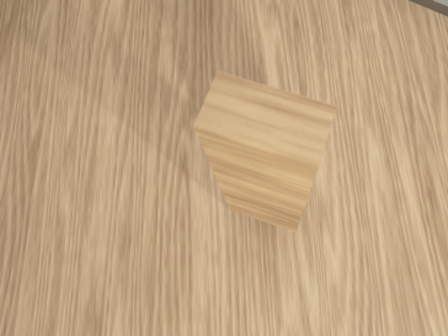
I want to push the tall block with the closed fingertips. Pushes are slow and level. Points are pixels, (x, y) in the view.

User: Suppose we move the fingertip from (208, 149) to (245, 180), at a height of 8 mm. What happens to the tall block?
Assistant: It slides along with almost no turn.
